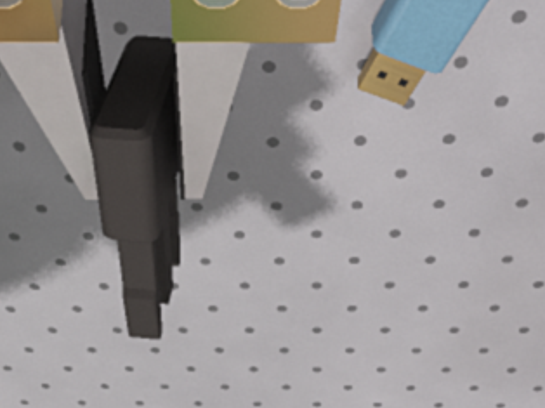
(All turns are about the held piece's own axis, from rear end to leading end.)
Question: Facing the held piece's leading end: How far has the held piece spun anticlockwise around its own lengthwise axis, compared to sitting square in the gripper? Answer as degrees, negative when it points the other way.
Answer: +9
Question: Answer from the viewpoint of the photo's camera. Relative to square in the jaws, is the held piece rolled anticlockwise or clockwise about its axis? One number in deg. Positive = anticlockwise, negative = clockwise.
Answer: -9
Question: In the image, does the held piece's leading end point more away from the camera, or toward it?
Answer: away
